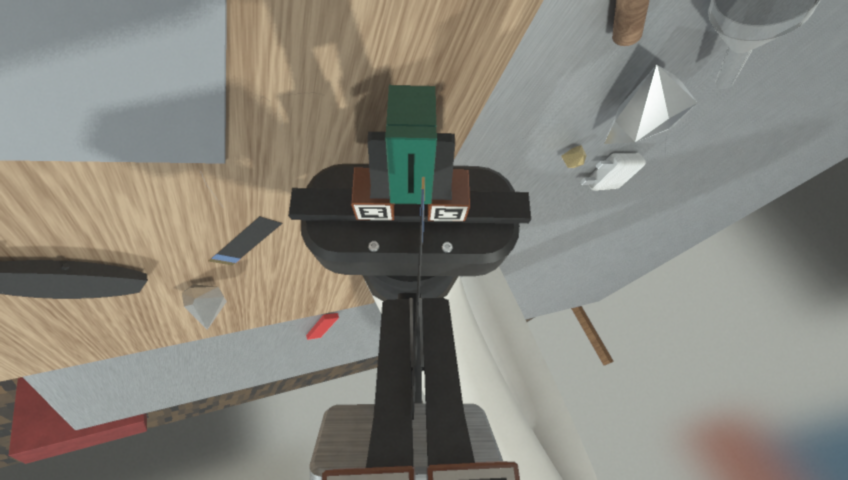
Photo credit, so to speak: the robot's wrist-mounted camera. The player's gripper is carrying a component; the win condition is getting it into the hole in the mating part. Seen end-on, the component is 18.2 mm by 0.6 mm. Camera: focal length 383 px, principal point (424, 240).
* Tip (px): (423, 197)
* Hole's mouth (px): (410, 175)
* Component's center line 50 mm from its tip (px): (414, 376)
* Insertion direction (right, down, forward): [0.00, -0.87, 0.50]
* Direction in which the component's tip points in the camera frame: [0.04, -0.86, 0.50]
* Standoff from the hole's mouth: 13.5 mm
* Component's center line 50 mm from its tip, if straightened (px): (423, 376)
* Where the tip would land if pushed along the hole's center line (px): (423, 161)
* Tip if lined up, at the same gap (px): (410, 209)
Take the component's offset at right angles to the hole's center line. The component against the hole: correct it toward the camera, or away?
away
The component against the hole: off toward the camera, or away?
toward the camera
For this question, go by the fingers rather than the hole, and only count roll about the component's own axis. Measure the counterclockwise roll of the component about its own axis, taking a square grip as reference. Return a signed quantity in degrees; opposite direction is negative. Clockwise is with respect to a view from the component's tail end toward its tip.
0.0
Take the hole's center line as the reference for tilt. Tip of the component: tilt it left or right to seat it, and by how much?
Left by 2.4°
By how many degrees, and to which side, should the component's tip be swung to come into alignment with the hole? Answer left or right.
2.4 degrees, left
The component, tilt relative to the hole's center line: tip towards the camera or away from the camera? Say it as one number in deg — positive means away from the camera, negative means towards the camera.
+0.1
